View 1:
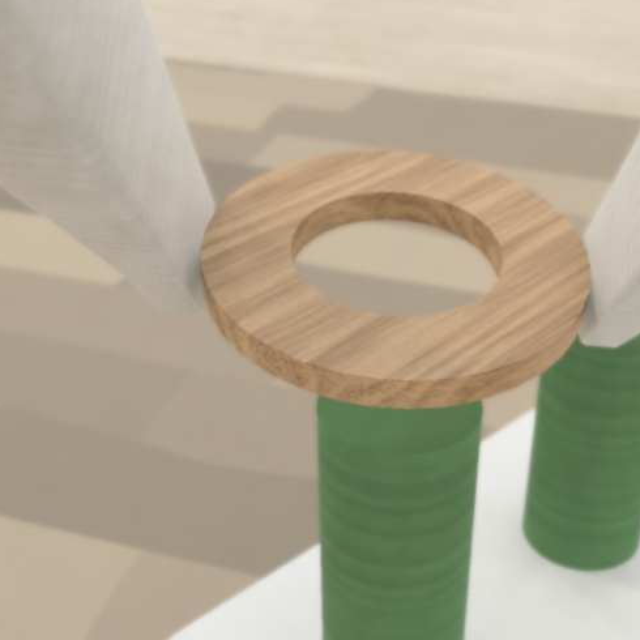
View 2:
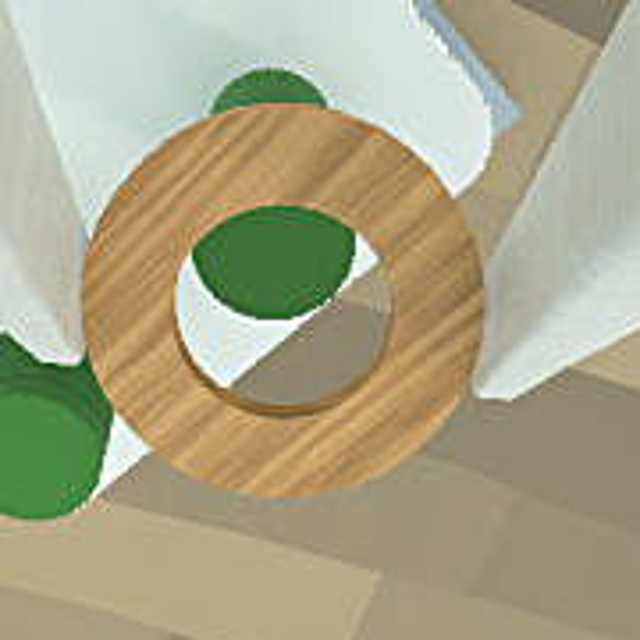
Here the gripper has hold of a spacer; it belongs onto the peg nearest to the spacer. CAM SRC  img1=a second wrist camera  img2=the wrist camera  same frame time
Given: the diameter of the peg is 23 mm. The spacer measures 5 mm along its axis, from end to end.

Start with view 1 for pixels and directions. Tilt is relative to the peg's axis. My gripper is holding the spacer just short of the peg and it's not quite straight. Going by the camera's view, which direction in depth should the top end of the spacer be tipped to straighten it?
Away from the camera

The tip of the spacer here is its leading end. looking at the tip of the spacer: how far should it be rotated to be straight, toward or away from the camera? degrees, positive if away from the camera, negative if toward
-8°

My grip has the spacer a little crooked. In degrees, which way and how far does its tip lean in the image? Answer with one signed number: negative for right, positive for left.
3°

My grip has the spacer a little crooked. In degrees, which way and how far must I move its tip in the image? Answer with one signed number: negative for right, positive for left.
-3°

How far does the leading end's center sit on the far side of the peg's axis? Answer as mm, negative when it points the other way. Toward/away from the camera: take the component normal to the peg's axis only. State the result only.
0

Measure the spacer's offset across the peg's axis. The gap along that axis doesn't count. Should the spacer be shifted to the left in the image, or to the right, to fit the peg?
It should be shifted to the right.

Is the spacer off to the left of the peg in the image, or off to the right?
It's off to the left.
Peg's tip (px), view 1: (399, 403)
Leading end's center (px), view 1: (395, 278)
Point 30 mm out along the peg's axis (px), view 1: (405, 203)
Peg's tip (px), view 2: (273, 245)
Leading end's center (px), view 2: (283, 305)
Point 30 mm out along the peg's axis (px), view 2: (275, 341)
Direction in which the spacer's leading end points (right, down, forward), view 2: [0.02, -0.39, 0.92]
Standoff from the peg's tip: 19 mm
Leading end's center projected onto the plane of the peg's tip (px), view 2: (280, 247)
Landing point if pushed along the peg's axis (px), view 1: (392, 402)
